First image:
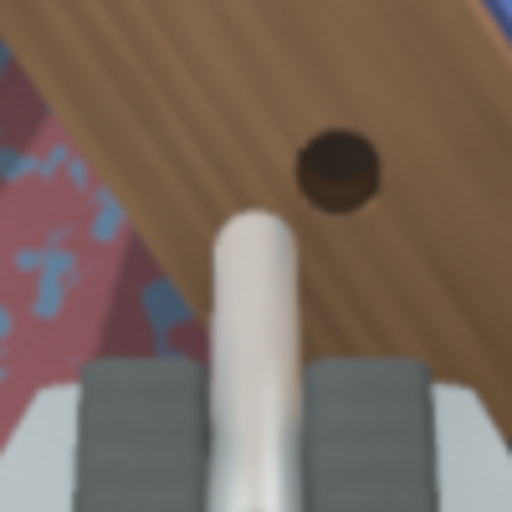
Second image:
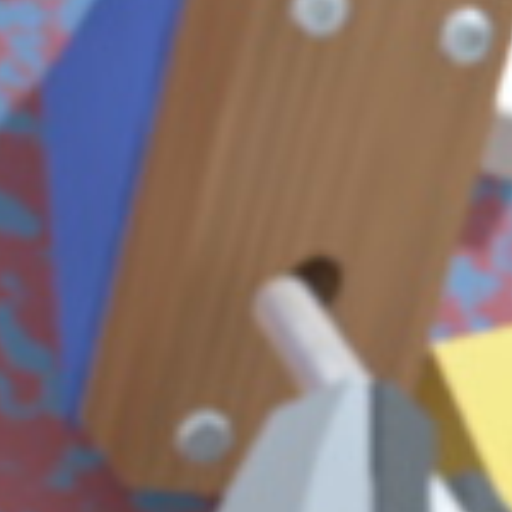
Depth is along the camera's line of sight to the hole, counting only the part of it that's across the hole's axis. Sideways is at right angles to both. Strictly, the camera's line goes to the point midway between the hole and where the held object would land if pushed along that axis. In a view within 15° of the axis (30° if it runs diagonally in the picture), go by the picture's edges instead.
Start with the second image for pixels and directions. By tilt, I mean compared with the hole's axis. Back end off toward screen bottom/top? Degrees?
Toward screen bottom, 7°
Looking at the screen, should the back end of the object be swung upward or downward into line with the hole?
upward
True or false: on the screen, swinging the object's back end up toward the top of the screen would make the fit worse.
False
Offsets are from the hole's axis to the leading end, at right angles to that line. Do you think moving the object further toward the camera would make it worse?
Yes
